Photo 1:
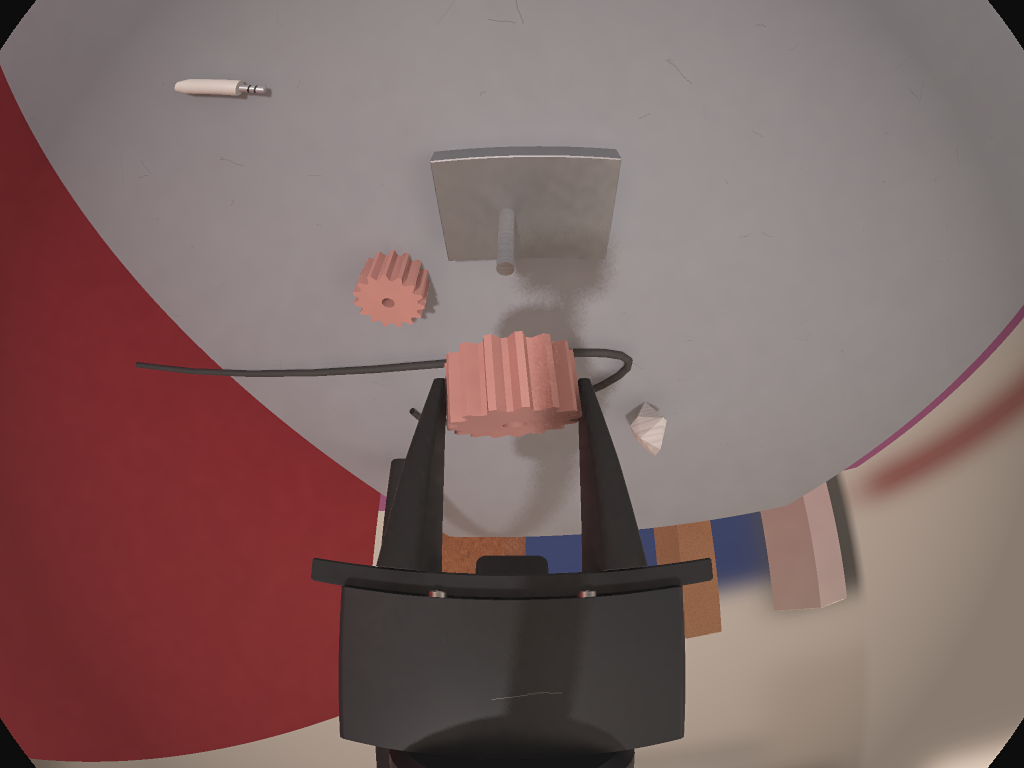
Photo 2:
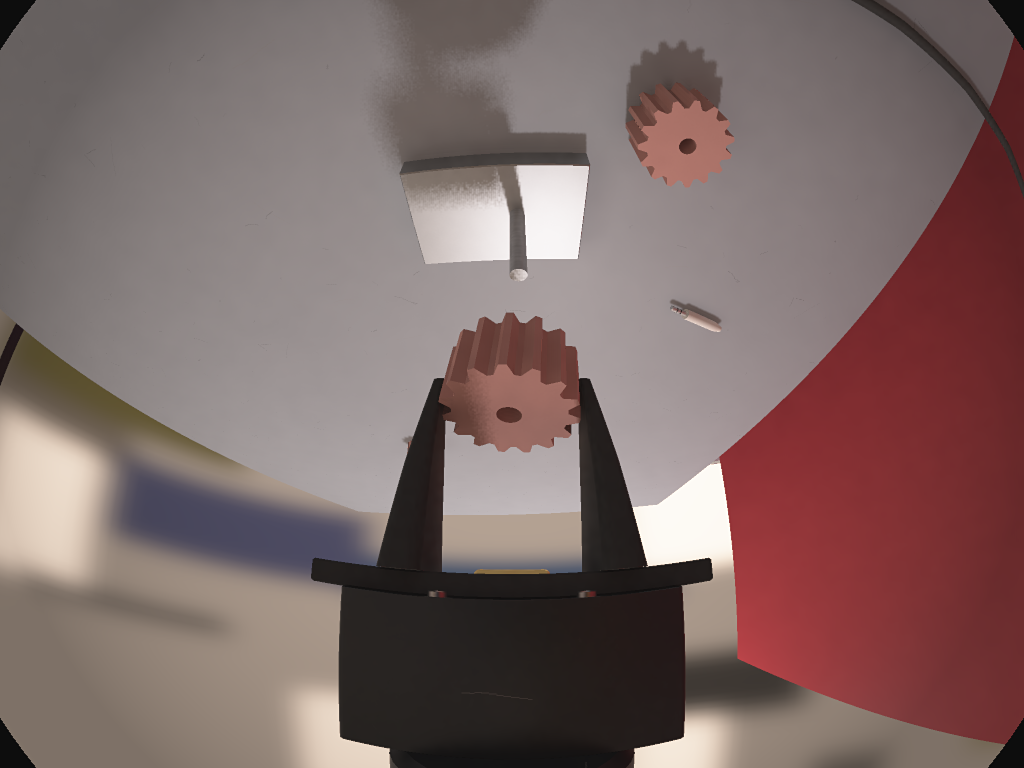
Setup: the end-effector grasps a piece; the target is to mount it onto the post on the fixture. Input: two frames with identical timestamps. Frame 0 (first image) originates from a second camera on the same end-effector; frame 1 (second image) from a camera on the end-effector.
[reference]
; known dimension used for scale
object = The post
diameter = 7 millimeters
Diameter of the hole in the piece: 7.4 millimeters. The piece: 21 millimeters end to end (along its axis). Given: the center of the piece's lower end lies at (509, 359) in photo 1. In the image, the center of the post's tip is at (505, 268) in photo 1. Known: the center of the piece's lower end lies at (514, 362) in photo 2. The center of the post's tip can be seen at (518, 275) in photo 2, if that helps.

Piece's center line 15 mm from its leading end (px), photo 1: (513, 405)
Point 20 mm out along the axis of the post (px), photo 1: (504, 306)
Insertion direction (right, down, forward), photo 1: [0.01, -0.84, 0.54]
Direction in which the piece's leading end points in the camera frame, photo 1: [-0.08, -0.95, 0.31]
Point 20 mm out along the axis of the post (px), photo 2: (519, 315)
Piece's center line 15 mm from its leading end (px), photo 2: (510, 399)
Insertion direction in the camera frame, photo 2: [-0.01, -0.89, 0.46]
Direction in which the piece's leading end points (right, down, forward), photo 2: [0.08, -0.74, 0.66]
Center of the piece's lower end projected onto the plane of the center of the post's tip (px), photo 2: (513, 270)
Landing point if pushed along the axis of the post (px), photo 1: (510, 273)
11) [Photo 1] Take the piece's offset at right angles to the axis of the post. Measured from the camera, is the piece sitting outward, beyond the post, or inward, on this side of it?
Outward
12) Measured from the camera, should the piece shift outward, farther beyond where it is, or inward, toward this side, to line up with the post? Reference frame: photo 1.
Inward
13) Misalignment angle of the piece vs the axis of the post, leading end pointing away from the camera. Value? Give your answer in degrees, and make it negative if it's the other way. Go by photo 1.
-14
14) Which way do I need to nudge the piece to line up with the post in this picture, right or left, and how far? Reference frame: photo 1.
Left, 1.9 mm
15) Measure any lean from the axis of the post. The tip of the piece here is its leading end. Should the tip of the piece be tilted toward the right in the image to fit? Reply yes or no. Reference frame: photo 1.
yes
